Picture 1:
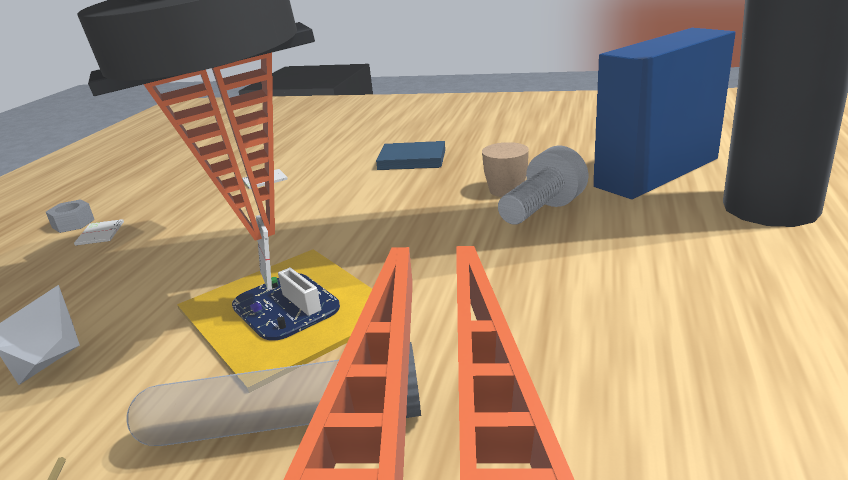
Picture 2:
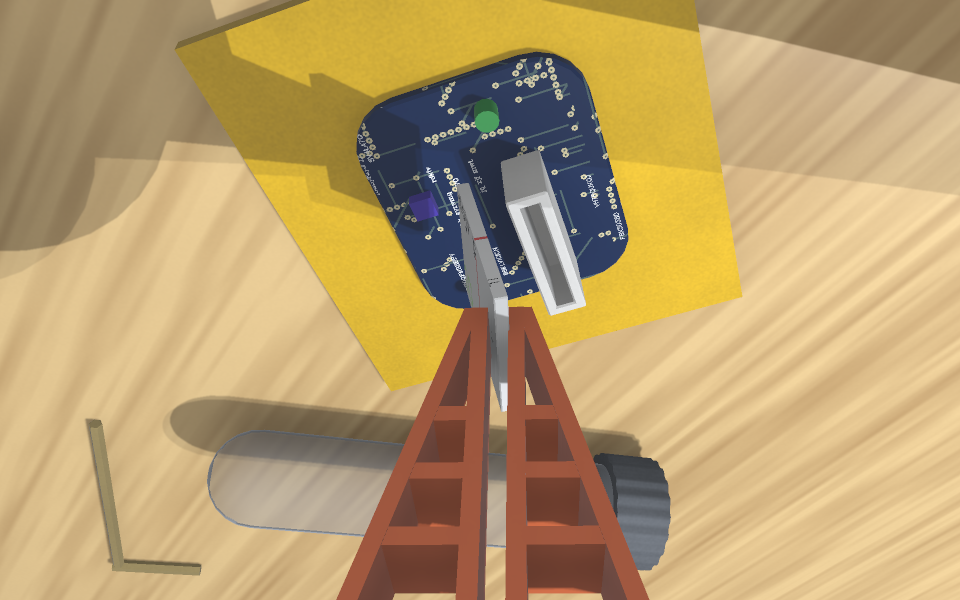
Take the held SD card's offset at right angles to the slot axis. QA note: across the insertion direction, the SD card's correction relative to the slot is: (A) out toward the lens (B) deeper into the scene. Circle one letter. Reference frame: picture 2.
B

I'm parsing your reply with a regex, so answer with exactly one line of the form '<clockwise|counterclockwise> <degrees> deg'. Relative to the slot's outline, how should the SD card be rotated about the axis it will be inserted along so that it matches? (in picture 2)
counterclockwise 15 deg

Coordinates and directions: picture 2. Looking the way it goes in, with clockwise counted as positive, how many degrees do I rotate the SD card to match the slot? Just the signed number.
-15

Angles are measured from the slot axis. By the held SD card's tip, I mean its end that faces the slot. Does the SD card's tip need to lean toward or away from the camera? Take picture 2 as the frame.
It needs to lean toward the camera.

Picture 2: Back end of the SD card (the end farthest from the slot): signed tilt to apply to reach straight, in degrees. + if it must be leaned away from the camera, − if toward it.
2°

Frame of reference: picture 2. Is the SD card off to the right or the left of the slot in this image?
The left

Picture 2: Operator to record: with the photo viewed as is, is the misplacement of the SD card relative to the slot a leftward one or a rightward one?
Leftward

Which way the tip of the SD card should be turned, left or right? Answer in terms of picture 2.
It should be turned to the right.

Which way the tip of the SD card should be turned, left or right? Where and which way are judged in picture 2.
It should be turned to the right.

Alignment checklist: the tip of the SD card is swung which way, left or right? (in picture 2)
left
